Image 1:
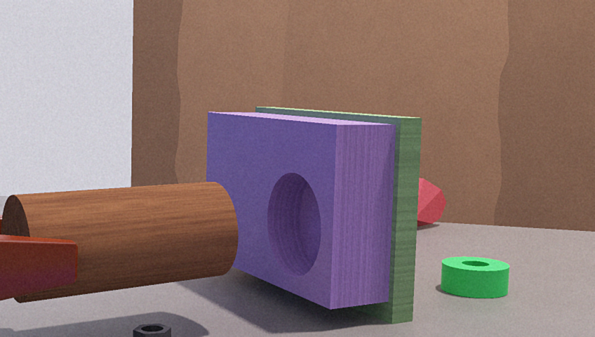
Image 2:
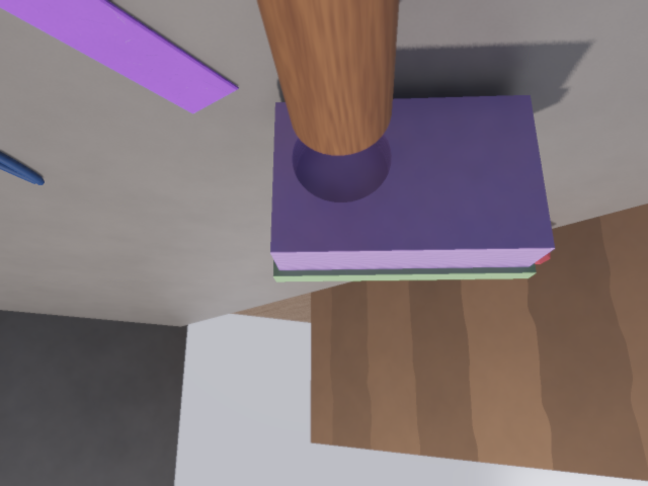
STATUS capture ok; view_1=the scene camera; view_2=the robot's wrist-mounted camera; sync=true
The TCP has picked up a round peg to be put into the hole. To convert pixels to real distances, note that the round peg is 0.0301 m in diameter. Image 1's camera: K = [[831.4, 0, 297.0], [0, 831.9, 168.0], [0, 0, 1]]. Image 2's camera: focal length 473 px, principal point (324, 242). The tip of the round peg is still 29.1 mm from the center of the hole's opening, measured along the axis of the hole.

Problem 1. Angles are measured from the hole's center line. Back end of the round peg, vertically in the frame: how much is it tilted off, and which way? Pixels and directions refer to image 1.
2°, down
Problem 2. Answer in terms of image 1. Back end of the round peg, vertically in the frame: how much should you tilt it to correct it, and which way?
2°, up
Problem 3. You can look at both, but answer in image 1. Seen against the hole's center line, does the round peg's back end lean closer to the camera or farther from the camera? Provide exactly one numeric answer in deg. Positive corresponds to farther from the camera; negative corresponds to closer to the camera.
-3
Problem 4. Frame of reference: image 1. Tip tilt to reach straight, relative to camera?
3° toward the camera.
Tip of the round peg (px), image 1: (214, 228)
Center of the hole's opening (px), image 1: (292, 224)
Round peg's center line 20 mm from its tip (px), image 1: (156, 234)
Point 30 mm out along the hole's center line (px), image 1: (212, 230)
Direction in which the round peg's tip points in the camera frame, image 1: [0.83, -0.05, 0.56]
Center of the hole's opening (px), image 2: (341, 156)
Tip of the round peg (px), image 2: (340, 110)
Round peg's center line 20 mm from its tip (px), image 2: (335, 64)
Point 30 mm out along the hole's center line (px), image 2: (340, 107)
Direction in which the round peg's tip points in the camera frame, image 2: [0.09, 0.33, 0.94]
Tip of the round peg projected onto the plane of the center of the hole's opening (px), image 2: (341, 157)
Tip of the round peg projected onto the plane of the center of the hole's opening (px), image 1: (292, 223)
